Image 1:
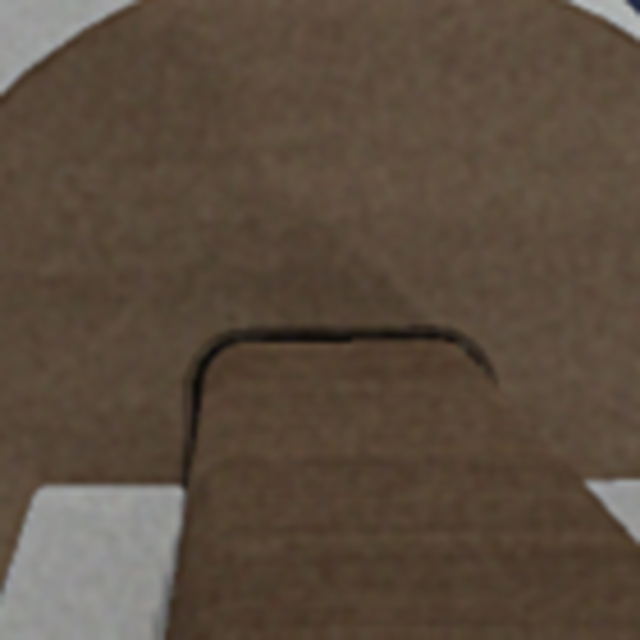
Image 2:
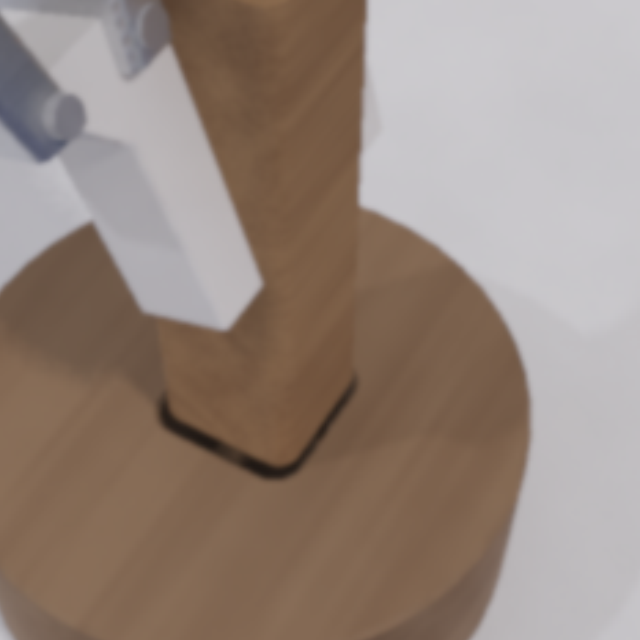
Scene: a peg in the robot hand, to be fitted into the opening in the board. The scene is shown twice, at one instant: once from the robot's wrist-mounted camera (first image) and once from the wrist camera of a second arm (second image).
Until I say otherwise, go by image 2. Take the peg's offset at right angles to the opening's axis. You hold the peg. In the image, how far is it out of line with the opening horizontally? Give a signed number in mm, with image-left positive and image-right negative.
-0.7 mm

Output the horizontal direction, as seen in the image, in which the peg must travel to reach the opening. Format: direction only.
left

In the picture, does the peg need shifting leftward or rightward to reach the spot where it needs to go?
It needs shifting leftward.
